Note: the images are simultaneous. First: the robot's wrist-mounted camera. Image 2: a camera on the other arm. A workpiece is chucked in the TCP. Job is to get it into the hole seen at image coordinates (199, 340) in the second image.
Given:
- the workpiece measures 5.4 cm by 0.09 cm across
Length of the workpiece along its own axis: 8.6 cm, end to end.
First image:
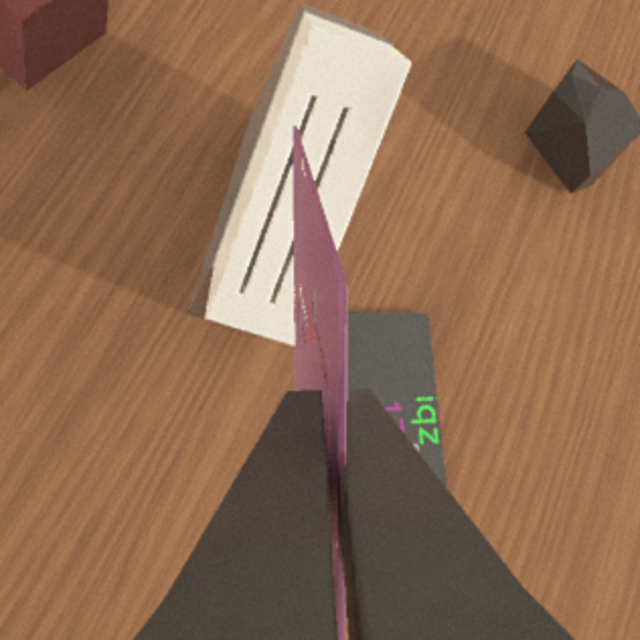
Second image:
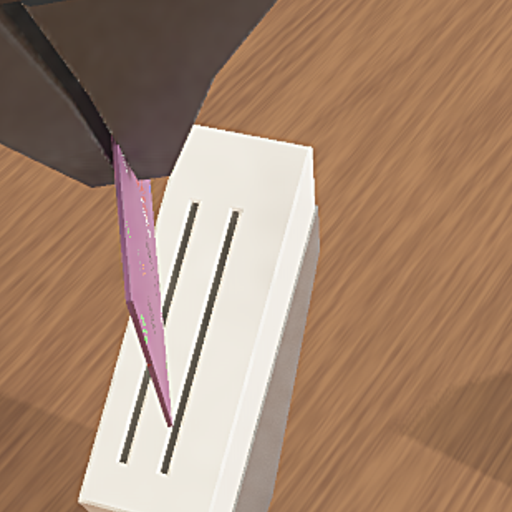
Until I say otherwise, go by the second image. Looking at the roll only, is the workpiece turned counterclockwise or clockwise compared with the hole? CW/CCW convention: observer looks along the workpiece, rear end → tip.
counterclockwise

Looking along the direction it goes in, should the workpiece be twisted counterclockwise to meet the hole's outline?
No.

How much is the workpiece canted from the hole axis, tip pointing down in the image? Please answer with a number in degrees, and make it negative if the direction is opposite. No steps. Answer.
0

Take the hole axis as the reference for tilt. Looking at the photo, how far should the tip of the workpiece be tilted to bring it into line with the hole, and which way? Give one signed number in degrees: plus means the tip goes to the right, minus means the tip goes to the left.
2°

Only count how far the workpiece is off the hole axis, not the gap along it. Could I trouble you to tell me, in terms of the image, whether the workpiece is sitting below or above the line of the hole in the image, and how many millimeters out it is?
Above, 2 mm

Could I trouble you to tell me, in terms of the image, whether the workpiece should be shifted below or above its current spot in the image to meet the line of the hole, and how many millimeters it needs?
Below, 2 mm
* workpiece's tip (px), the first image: (295, 254)
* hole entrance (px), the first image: (307, 208)
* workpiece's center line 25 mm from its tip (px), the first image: (304, 301)
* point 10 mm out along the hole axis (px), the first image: (309, 220)
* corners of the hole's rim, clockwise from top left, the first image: (342, 110), (348, 112), (275, 302), (269, 300)
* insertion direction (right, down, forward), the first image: [-0.09, -0.28, 0.96]
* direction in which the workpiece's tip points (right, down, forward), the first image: [-0.12, -0.28, 0.95]
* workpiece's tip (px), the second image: (156, 276)
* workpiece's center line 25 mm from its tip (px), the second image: (145, 235)
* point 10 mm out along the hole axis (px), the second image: (195, 329)
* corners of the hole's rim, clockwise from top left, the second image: (231, 213), (238, 215), (168, 469), (160, 468)
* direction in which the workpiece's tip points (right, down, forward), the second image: [0.23, 0.17, 0.96]
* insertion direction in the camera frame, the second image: [0.26, 0.17, 0.95]
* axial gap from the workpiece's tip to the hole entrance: 41 mm
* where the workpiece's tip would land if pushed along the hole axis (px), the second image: (177, 330)
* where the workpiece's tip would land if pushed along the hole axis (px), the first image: (291, 199)
